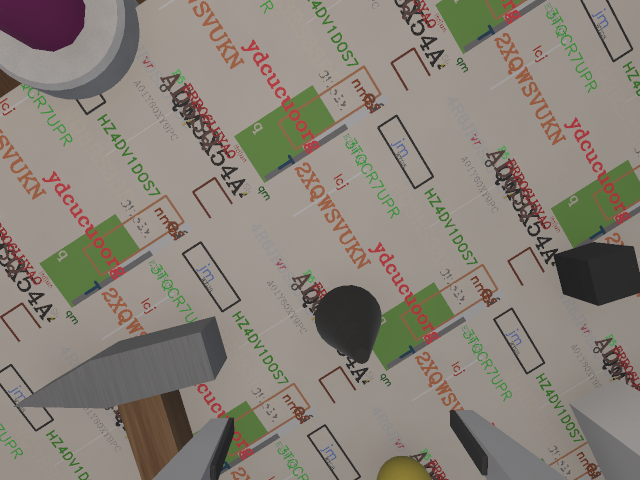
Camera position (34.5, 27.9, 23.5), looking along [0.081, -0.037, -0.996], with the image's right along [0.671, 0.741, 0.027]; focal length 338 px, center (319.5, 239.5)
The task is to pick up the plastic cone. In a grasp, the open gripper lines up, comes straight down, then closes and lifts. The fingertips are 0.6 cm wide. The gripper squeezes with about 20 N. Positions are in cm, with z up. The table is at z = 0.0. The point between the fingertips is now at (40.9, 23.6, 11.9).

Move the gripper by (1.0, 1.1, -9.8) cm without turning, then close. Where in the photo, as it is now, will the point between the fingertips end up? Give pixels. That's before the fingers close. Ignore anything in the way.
(351, 328)

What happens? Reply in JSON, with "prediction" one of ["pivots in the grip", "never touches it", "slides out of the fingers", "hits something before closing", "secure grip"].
{"prediction": "secure grip"}
